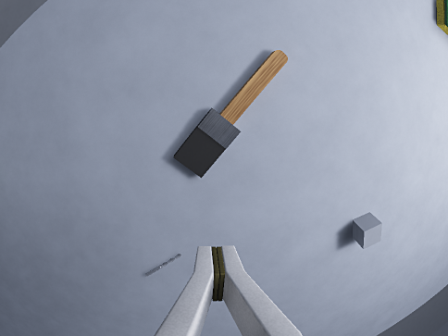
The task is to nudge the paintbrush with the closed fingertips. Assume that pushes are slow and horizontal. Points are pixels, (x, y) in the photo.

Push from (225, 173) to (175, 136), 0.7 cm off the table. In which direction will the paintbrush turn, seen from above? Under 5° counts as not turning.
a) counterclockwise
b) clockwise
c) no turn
b
